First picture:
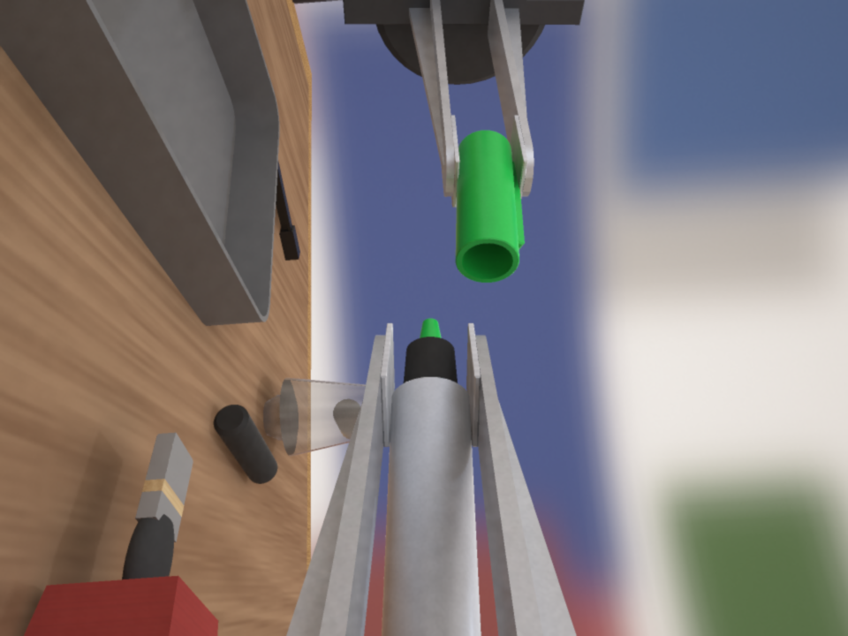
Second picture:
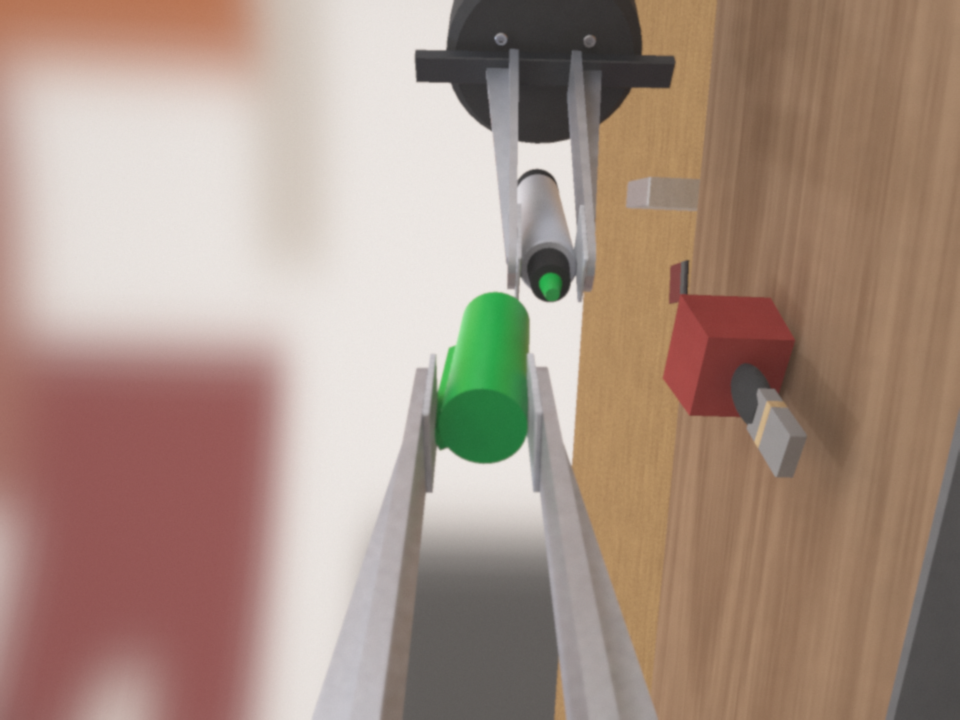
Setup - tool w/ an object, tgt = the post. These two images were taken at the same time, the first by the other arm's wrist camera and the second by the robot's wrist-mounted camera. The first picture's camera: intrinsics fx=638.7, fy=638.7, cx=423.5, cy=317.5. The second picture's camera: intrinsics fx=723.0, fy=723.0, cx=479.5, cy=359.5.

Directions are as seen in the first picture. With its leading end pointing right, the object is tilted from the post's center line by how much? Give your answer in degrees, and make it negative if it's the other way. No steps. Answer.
-2
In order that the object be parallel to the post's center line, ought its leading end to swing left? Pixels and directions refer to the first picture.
No
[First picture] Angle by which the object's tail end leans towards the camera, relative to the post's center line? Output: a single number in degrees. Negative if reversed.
0
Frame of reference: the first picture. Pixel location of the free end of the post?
(430, 323)
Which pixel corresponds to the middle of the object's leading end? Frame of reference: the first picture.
(487, 261)
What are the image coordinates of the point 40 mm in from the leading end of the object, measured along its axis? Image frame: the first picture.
(484, 171)
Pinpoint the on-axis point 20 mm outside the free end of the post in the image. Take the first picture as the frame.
(430, 266)
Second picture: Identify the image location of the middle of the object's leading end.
(495, 322)
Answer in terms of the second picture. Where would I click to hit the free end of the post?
(552, 295)
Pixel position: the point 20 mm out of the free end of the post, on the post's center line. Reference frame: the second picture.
(556, 324)
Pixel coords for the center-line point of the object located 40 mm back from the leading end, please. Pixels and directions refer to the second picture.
(485, 403)
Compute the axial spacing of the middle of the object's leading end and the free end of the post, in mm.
21.3 mm
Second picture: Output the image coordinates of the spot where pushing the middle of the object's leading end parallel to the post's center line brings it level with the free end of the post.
(496, 291)
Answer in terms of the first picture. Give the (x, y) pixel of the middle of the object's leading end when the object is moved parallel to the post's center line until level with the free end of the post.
(492, 322)
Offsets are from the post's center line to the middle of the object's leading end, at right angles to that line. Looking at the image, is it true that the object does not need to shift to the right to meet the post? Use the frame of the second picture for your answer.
No
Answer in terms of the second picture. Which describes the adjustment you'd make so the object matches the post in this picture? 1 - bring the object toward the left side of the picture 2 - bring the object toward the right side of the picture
2
